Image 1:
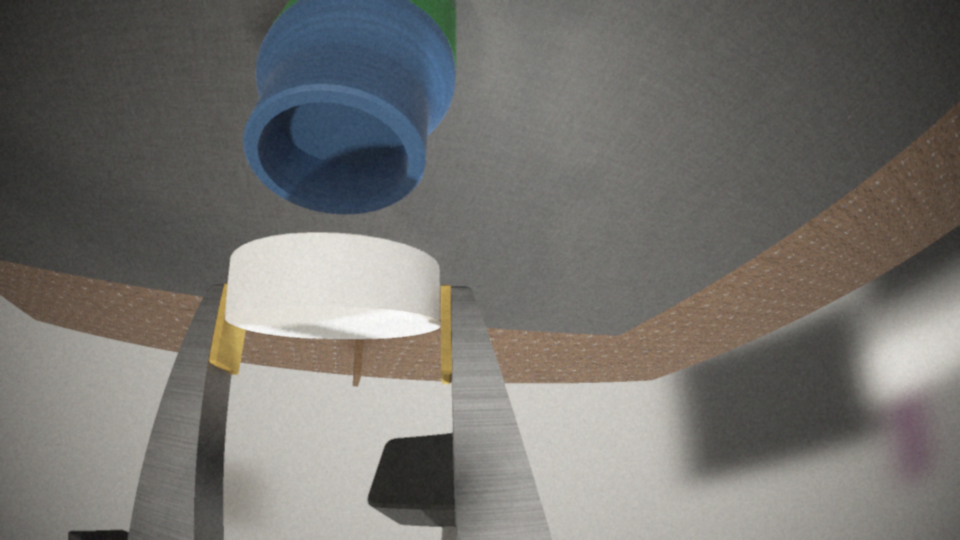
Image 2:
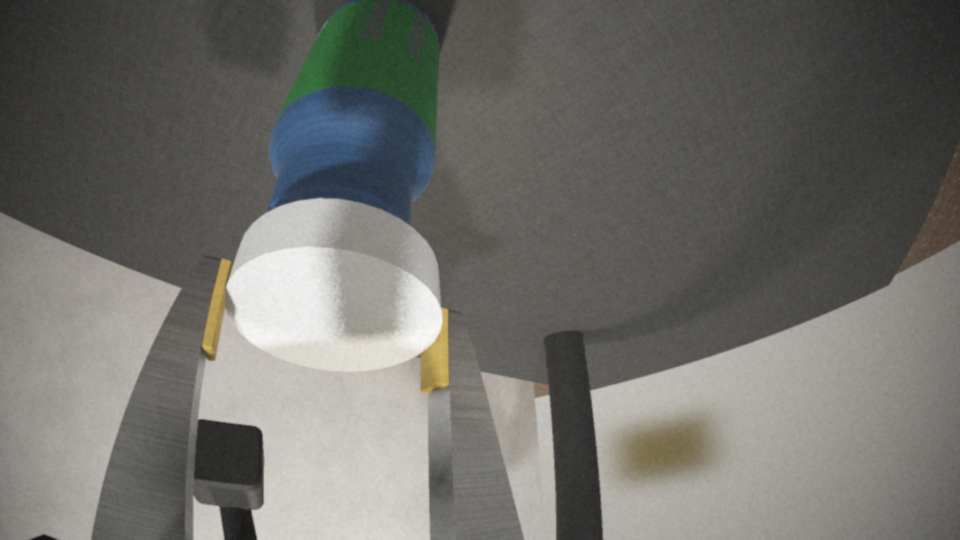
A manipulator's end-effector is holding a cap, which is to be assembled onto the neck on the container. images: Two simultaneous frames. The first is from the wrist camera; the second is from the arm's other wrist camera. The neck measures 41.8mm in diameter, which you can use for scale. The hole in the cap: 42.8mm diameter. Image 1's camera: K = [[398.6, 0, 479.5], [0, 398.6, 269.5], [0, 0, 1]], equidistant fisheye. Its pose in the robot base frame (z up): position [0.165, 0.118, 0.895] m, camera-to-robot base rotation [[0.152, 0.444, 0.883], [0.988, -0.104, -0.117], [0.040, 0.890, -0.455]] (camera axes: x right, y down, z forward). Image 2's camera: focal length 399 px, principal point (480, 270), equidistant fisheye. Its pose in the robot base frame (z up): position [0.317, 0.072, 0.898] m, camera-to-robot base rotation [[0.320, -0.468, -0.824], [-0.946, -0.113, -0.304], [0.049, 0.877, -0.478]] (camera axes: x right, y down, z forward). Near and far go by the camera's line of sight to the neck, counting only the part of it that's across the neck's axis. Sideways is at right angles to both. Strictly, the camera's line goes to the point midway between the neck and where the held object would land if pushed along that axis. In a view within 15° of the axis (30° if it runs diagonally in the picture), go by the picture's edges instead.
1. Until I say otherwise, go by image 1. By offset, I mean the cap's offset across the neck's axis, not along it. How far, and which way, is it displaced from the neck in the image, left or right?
5 mm right

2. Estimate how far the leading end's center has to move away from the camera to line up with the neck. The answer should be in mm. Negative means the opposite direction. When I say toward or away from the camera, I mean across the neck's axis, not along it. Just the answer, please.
-13

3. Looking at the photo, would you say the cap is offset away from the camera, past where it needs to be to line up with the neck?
Yes

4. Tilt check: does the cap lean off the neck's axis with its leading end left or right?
Left

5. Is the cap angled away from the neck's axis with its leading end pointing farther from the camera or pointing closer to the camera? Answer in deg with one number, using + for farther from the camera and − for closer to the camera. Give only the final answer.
-10

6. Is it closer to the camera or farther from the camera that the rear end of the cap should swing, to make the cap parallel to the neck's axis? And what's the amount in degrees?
Closer, 10 deg

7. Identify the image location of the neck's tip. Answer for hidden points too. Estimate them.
(331, 162)

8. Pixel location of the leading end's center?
(334, 270)

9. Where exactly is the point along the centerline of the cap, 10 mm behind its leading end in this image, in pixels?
(333, 315)

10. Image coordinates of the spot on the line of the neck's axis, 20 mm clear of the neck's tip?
(314, 240)

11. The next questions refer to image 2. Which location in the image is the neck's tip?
(336, 235)

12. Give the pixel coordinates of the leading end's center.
(337, 276)

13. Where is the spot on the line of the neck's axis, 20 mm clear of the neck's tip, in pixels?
(327, 301)

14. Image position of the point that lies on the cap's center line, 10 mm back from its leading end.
(332, 313)

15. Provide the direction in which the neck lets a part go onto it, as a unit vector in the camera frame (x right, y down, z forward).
[-0.05, -0.88, 0.48]

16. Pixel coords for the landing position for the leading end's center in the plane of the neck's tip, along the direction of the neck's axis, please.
(347, 208)

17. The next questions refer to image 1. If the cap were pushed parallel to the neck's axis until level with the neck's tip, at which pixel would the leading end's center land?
(345, 199)

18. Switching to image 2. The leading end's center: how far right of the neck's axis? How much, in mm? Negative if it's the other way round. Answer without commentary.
+2

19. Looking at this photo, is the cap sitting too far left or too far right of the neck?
It's sitting too far right.
